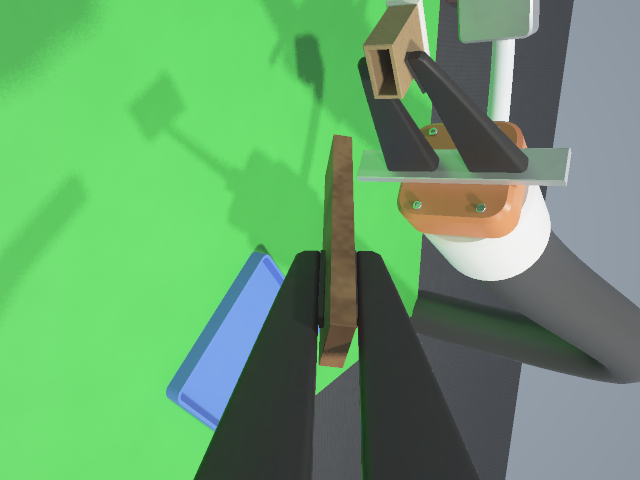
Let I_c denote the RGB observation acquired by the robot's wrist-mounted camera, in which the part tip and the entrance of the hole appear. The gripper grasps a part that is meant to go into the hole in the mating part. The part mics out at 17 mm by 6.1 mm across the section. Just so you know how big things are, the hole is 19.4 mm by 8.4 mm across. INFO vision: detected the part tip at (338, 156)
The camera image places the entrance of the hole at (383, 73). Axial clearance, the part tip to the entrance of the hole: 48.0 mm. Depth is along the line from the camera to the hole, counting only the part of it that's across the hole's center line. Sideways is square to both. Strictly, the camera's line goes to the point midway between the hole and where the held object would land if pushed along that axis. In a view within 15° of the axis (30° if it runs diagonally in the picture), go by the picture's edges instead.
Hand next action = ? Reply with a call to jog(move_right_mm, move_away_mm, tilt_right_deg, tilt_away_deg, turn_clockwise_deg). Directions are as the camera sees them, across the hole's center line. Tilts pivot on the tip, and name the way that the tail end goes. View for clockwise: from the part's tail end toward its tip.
jog(-1.3, -1.6, -17, 14, -24)
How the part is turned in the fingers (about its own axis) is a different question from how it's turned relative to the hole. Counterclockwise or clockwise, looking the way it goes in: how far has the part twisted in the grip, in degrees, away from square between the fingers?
clockwise, 10 degrees
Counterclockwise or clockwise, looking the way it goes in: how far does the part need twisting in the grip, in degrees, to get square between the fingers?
counterclockwise, 10 degrees
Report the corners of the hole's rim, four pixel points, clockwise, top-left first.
(367, 50), (388, 49), (397, 95), (377, 95)
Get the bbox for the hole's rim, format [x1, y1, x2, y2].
[367, 49, 397, 95]
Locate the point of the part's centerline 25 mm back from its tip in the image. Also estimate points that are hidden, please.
(337, 205)
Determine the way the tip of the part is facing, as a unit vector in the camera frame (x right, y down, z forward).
[0.03, -0.70, 0.72]
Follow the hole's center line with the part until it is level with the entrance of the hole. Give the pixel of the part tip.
(384, 78)
